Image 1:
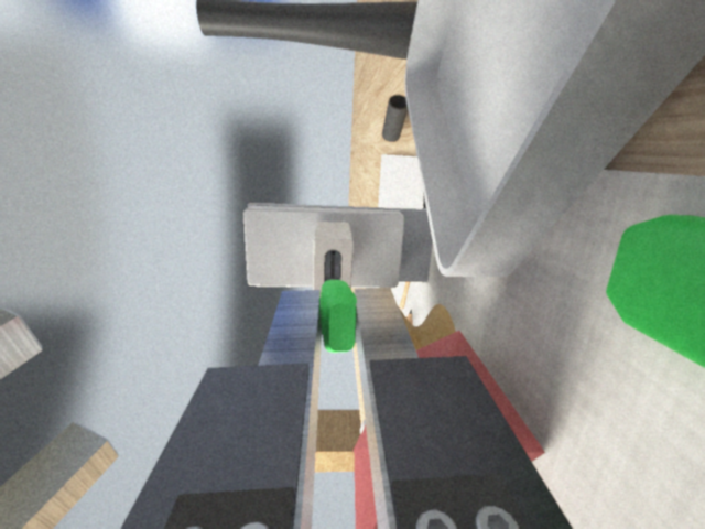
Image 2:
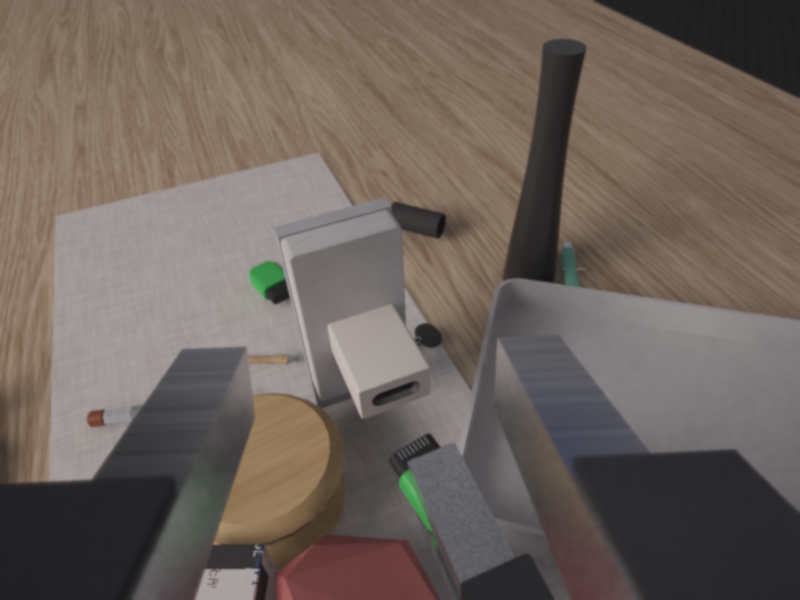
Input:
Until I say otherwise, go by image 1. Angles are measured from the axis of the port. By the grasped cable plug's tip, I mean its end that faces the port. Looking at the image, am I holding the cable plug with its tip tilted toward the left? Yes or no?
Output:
Yes

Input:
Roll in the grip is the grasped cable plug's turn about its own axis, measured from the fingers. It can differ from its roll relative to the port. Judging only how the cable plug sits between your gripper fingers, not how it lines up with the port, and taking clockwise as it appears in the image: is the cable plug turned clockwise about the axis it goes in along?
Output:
Yes

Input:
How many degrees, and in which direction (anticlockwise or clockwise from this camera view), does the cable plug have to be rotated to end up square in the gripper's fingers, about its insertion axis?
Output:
3°, anticlockwise

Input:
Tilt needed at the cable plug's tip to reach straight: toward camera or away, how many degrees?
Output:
Toward, 10°

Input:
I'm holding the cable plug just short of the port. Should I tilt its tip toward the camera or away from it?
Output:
Toward the camera.

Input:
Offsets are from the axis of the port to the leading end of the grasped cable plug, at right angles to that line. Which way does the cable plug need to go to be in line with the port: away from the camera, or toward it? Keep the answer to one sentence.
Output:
It needs to go toward the camera.

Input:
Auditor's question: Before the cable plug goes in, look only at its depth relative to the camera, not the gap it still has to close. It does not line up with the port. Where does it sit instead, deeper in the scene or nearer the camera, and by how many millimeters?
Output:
Deeper in the scene, 5 mm
